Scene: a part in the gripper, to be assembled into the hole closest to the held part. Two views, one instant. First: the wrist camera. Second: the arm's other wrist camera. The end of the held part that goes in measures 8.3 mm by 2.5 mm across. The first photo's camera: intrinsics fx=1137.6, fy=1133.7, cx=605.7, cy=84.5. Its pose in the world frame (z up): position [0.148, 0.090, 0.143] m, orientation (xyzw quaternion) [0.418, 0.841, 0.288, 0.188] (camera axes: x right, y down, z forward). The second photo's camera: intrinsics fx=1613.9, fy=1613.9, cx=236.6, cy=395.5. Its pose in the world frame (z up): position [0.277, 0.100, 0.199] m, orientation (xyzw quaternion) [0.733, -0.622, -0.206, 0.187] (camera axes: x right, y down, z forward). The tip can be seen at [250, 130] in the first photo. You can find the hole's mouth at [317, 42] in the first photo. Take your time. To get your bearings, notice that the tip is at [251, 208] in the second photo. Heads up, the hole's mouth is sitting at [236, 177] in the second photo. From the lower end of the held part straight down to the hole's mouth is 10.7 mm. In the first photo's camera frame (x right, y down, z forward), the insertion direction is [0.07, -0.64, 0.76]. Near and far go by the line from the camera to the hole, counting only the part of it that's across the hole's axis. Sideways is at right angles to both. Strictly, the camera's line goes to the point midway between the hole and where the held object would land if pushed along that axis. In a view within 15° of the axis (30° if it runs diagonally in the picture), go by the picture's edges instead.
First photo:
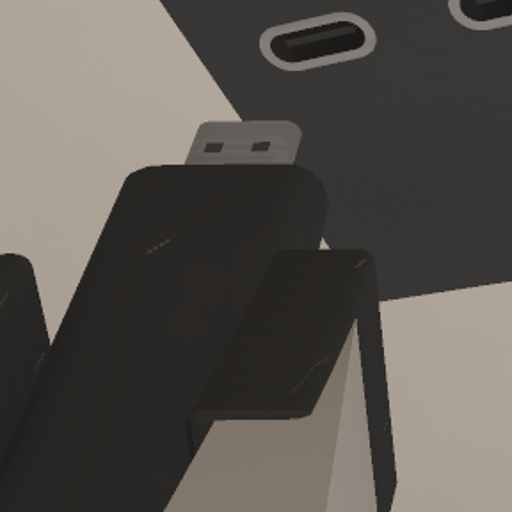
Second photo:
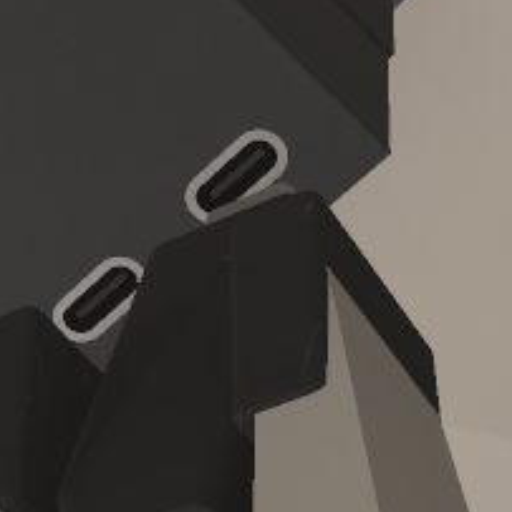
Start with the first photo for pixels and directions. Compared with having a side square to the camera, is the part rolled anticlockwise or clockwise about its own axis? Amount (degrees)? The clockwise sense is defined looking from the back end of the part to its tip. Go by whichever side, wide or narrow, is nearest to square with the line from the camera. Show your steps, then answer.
Across its tip, its midline runs from [199, 131] to [301, 129]
Square to the camera, that would run from [199, 115] to [300, 145]
So it's rolled about 25° anticlockwise
So: anticlockwise, 25°

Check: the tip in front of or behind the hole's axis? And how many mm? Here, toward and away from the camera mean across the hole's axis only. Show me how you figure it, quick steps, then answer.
The first photo: tip at [250, 130], hole at [317, 42]
The second photo: tip at [251, 208], hole at [236, 177]
Let g be the gap along the axis, d the offset away from the first photo's camera, and s the offset to the right in the first photo
s ≈ -2.0 mm
In the first photo it looks 8.7 mm out along the axis: 0.67 g + 0.74 d + 0.01 s = 8.7
In the second photo it looks 2.3 mm out along the axis: 0.42 g - 0.9 d + 0.13 s = 2.3
Solving: g = 10.7 mm, d = 2.1 mm
So: behind, 2.1 mm

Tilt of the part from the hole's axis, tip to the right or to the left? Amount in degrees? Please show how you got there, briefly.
Tip at [250, 130]
30 mm back along its center line: [136, 462]
If it were straight, that would be at [95, 461]
The difference has a component of 38.1 px to the right
At about 17.11 px/mm, that's 38.1 / 17.11 = 2.2 mm
Its back end leans asin(2.2 / 30) = 4° that way, so its tip points to the left
So: left, 4°

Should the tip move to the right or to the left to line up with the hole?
right

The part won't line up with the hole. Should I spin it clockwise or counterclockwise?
Spin it 17° counterclockwise.

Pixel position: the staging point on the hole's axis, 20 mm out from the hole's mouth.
[244, 207]

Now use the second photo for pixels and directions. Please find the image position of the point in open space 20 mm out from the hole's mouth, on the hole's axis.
[218, 282]

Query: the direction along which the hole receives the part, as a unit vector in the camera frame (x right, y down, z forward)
[0.07, -0.53, 0.85]

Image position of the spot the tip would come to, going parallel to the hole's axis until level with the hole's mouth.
[259, 156]

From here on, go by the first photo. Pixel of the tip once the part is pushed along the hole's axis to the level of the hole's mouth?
[288, 49]

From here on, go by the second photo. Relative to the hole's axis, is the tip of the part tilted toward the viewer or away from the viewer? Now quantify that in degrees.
toward, 3°

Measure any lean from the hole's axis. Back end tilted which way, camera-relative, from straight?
Away from the camera.
